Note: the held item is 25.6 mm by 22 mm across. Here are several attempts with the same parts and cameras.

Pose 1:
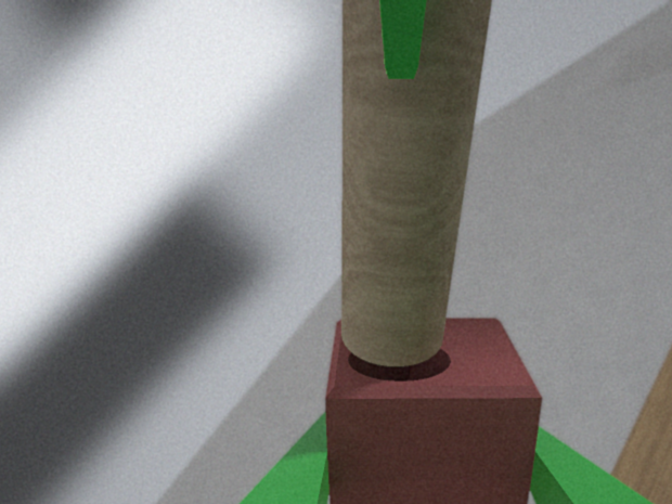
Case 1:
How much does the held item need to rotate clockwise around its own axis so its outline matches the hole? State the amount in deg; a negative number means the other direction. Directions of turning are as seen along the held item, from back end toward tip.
-6

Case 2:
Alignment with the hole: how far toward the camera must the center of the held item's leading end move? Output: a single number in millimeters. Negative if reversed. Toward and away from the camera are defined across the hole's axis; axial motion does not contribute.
1
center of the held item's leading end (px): (392, 333)

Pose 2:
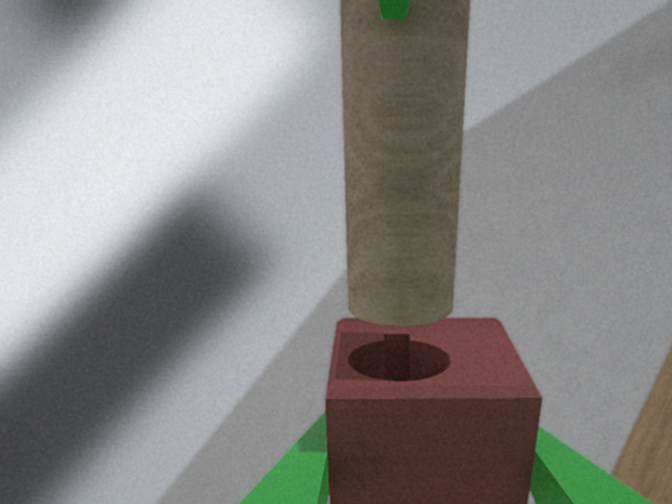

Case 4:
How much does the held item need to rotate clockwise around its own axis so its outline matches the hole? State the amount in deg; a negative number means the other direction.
0

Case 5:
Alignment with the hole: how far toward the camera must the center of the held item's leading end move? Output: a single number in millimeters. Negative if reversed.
0
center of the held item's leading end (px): (400, 306)

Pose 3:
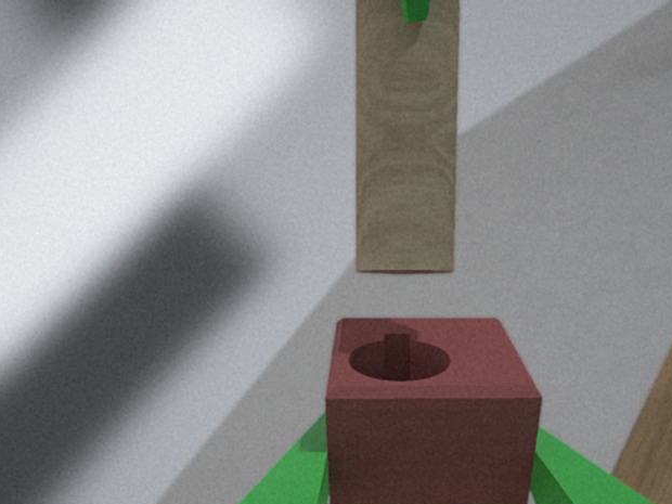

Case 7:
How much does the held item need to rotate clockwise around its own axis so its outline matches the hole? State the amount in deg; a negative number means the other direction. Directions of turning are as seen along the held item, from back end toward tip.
-1

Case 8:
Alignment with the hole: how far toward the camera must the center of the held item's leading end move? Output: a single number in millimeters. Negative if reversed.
12
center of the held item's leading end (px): (404, 272)

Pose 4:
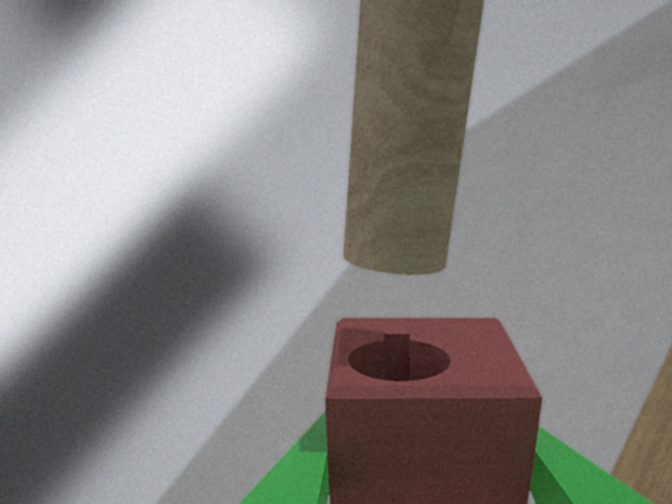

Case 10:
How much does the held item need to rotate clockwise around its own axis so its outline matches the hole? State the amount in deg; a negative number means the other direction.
30

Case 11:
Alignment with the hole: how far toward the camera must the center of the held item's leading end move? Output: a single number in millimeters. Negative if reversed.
6
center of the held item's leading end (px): (394, 260)

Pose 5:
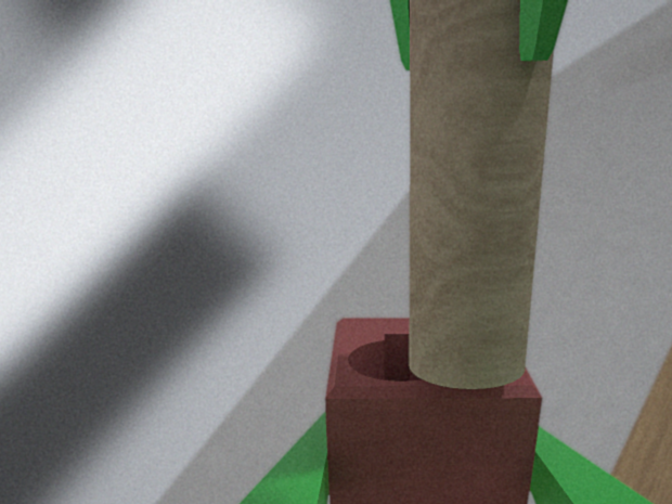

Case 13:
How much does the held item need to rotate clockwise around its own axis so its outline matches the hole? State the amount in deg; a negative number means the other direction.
19

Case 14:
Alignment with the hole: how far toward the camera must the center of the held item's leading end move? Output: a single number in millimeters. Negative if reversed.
-14
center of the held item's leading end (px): (466, 364)

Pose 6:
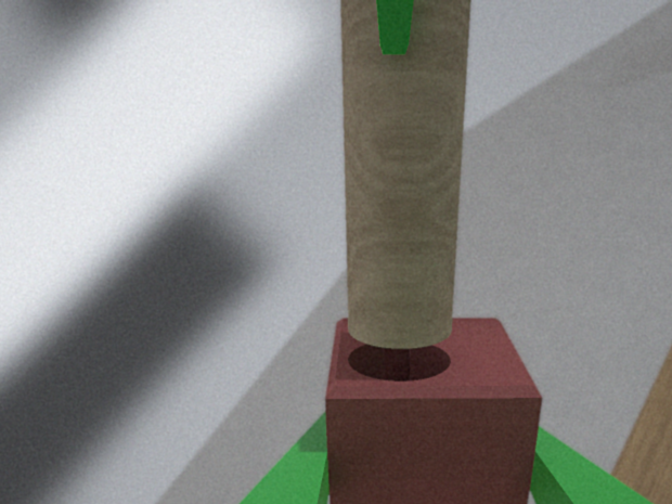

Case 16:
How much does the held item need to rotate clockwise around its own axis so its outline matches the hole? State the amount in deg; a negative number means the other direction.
0

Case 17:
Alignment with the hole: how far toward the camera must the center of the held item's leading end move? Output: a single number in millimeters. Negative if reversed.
0
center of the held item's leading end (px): (399, 328)

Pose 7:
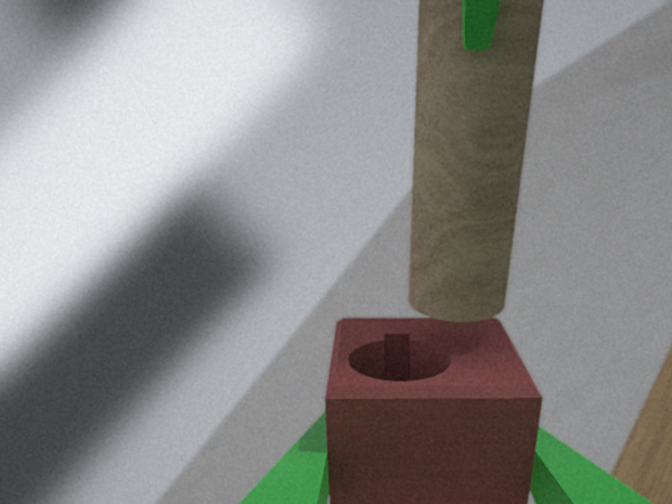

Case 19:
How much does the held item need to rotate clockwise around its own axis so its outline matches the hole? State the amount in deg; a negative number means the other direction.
22

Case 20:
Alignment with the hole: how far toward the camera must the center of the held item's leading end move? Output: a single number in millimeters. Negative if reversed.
13
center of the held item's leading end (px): (456, 301)

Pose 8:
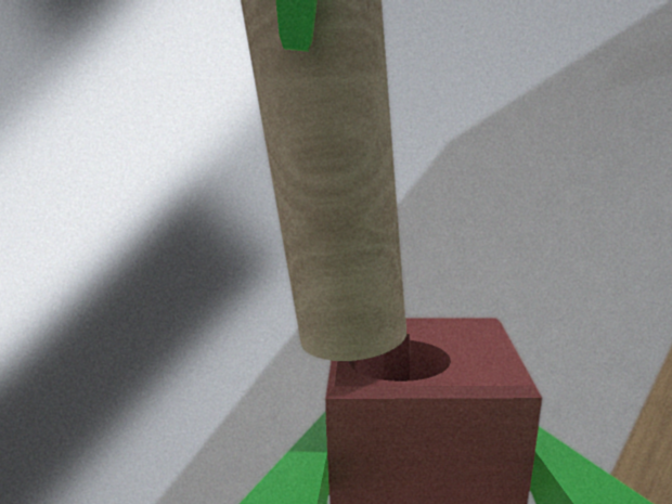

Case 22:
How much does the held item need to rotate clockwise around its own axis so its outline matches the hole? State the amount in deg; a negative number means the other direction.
0

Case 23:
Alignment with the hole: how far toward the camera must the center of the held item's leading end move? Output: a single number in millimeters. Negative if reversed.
-4
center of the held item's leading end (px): (353, 335)
